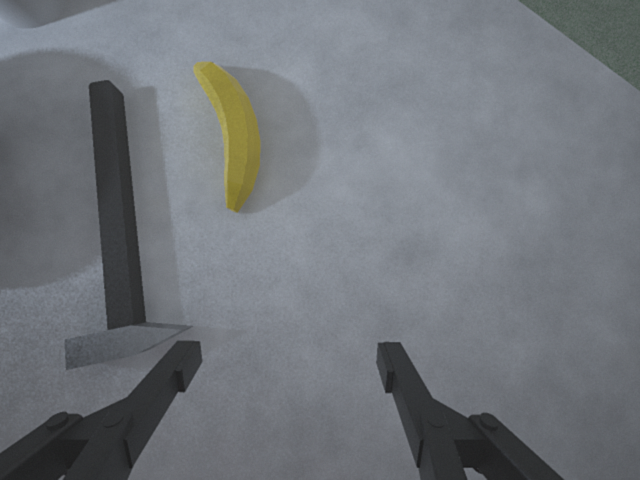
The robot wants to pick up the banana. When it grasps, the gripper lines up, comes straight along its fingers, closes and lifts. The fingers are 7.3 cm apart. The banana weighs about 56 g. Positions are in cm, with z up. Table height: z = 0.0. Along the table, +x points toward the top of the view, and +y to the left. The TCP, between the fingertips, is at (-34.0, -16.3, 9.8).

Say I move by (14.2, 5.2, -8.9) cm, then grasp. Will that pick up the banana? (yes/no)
yes

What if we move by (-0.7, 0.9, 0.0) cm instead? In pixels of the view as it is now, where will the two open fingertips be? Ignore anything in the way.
(178, 369) and (355, 370)

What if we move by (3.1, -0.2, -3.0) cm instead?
(231, 279) and (365, 280)

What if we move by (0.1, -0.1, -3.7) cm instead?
(230, 334) and (363, 335)

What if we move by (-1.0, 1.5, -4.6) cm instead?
(206, 352) and (333, 352)

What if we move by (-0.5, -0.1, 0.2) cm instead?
(202, 365) and (381, 366)

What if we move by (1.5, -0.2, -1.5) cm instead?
(220, 311) and (371, 313)

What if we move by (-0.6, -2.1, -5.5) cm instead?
(272, 340) and (391, 341)

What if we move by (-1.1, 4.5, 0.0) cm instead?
(88, 381) and (269, 382)
